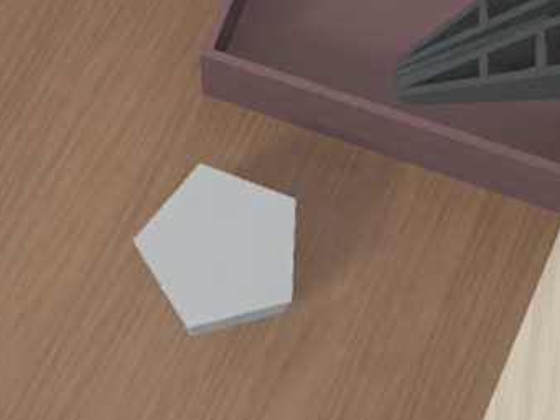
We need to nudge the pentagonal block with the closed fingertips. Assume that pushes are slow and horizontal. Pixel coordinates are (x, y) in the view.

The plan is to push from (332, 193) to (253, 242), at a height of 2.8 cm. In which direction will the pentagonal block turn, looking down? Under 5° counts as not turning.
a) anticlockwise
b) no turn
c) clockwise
b
